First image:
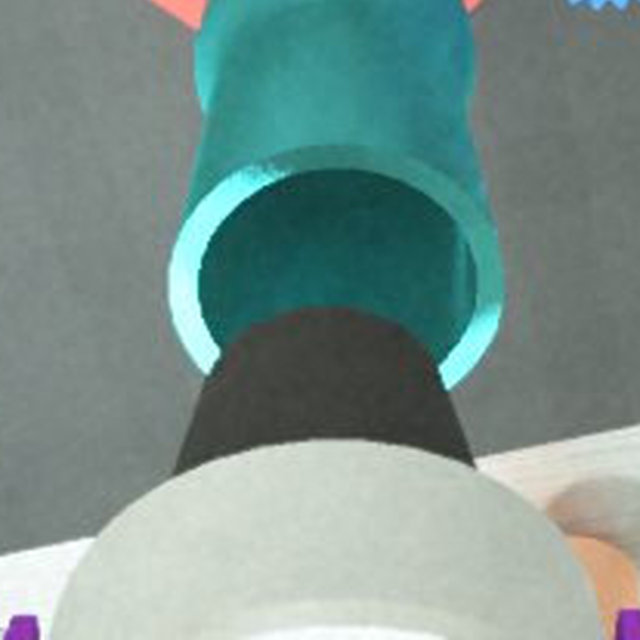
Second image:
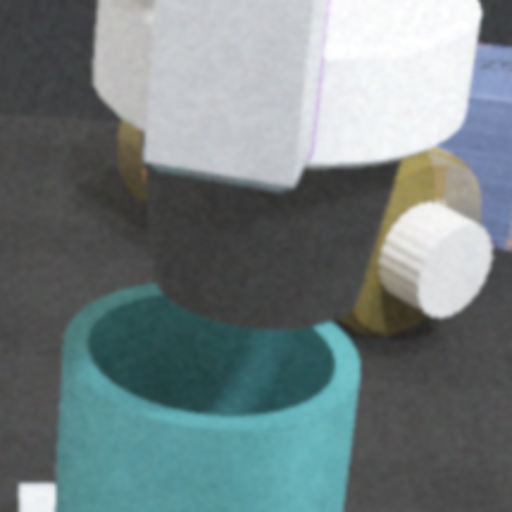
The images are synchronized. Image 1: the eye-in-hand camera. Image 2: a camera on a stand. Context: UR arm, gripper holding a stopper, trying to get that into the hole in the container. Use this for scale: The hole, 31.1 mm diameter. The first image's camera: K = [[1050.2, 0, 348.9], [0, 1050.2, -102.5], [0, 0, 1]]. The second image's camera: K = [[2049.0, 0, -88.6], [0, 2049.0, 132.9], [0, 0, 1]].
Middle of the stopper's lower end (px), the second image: (255, 280)

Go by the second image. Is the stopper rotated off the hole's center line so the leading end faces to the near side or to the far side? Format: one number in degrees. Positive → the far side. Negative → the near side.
-1

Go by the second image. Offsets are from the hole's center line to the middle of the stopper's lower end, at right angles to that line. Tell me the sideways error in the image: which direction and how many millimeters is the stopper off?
Right, 4.6 mm

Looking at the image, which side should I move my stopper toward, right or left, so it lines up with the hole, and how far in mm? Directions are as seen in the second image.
Left, 4.6 mm
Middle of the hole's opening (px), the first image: (337, 290)
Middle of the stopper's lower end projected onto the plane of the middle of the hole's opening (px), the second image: (247, 364)
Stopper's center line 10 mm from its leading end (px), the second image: (263, 206)
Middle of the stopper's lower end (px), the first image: (323, 408)
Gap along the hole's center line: 11.7 mm
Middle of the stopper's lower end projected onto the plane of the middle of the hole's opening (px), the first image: (324, 327)

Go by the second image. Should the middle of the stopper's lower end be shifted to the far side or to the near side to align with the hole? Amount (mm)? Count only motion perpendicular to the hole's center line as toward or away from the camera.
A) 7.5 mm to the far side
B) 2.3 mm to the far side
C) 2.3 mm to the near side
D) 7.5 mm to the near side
B
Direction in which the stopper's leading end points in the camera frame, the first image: [-0.03, -0.31, 0.95]
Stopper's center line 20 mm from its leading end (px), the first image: (326, 593)
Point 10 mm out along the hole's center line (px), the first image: (338, 355)
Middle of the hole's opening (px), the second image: (210, 350)
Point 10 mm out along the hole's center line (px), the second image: (217, 280)

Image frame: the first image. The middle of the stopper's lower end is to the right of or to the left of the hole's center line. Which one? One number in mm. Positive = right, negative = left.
-1.4

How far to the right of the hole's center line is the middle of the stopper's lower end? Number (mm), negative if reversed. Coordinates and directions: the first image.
-1.4
